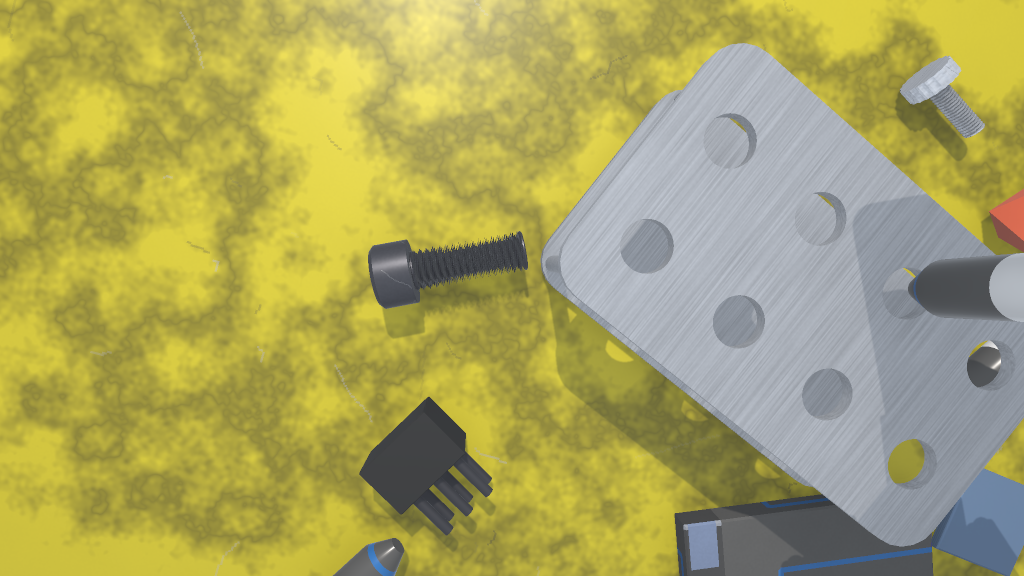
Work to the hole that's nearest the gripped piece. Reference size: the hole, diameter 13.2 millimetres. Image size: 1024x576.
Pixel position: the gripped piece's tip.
(919, 288)

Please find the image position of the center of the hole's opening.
(907, 293)

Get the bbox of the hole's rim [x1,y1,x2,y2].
[882, 267, 932, 319]

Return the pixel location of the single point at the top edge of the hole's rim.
(910, 267)

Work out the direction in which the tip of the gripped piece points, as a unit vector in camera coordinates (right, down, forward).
[-0.01, 0.01, 1.00]

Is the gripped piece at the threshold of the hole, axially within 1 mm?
No

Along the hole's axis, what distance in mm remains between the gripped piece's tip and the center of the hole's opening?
7.4 mm

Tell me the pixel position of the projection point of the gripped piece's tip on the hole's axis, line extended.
(932, 295)

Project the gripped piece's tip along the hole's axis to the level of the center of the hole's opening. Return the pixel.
(894, 287)

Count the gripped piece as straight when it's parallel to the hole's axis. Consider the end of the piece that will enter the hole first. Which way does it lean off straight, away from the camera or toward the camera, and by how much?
Away from the camera, 4°

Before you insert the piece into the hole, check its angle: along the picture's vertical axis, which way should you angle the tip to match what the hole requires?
Up

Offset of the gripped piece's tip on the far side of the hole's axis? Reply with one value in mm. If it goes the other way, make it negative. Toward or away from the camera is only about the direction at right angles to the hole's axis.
-3.6

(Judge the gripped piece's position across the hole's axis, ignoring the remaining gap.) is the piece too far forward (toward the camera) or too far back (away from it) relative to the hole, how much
too far forward, 3.6 mm
